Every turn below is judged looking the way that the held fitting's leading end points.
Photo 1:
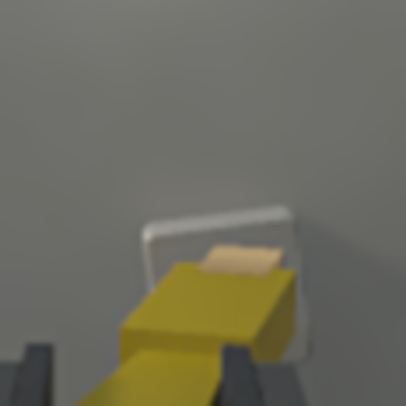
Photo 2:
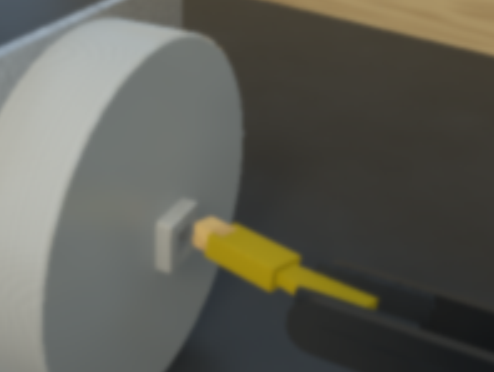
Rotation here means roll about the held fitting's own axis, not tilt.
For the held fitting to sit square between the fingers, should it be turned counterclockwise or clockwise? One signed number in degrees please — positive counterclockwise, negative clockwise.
0
